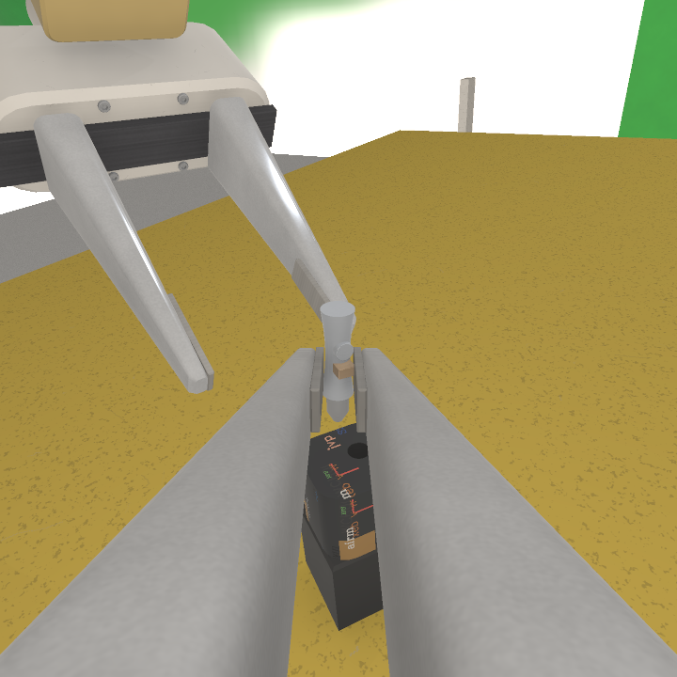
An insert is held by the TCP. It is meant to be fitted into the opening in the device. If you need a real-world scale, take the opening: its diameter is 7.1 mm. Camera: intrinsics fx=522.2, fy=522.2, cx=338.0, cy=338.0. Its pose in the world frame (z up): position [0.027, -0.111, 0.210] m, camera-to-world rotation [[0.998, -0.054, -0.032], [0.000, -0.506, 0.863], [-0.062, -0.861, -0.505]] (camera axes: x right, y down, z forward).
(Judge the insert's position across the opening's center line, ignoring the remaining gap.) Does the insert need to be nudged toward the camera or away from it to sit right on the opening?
Toward it
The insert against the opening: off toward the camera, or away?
away
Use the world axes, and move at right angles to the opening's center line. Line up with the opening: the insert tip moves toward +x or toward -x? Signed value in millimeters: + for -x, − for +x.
-6
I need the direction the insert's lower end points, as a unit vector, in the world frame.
[-0.06, 0.00, -1.00]
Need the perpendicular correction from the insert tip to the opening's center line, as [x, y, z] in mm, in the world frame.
[6.0, -3.2, 0.0]
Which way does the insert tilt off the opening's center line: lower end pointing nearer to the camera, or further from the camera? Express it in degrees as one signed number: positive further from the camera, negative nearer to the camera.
0
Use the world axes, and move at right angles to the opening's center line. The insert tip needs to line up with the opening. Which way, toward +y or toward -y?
-y
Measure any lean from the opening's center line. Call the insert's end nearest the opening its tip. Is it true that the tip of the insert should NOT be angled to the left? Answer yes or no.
yes
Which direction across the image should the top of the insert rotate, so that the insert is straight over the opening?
Left
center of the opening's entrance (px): (358, 450)
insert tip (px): (337, 419)
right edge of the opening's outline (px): (370, 449)
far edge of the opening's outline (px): (358, 442)
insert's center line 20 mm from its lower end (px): (337, 364)
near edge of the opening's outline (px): (359, 458)
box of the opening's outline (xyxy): [347, 442, 370, 458]
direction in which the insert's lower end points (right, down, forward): [0.00, 0.86, 0.51]
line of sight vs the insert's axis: 51°
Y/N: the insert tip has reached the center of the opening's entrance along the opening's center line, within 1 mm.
no
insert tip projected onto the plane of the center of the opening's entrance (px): (339, 444)
